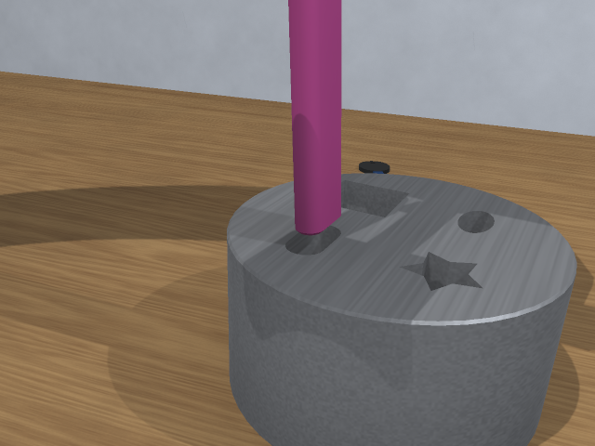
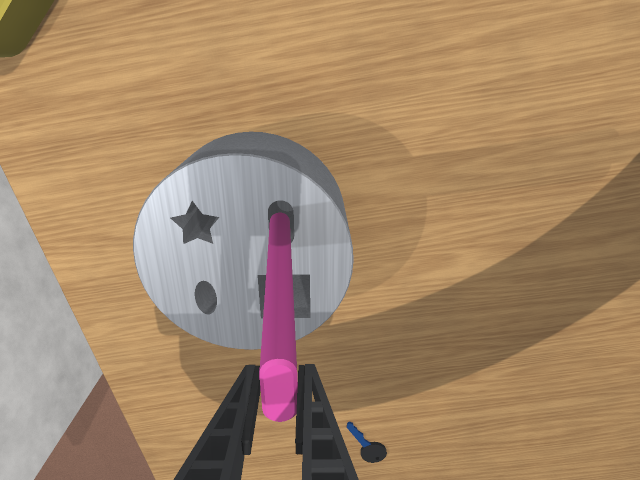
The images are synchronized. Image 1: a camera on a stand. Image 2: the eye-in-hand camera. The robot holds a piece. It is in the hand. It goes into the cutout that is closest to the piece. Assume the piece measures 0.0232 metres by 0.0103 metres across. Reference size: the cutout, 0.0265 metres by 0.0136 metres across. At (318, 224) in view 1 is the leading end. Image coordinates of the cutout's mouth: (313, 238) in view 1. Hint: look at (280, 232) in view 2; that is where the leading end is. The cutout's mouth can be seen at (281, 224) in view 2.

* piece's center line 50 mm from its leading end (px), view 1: (316, 77)
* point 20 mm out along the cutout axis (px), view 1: (316, 184)
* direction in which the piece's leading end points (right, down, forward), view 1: [0.03, 0.93, 0.38]
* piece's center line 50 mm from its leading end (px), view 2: (280, 280)
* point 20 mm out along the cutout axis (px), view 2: (278, 239)
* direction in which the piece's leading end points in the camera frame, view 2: [-0.07, -0.42, 0.91]
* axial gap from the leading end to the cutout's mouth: 4.6 mm
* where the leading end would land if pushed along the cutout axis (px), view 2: (281, 229)
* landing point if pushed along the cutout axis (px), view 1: (318, 235)
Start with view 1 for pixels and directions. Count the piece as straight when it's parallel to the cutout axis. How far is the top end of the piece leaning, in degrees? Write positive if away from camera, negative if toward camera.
+2°
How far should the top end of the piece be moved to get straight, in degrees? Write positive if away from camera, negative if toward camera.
-2°
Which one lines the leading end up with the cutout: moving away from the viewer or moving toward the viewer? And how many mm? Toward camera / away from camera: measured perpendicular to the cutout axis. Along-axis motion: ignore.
toward, 2.5 mm
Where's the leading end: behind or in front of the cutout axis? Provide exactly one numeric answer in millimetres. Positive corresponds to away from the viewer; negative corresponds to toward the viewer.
2.5
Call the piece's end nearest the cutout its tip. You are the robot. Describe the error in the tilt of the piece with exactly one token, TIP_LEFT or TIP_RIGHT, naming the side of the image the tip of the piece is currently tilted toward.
TIP_RIGHT
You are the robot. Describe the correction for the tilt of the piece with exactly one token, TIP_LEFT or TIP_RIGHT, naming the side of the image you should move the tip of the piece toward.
TIP_LEFT
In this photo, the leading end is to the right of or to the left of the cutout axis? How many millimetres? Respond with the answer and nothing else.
right, 1.5 mm
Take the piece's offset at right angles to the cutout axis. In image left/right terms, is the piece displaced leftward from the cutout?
No
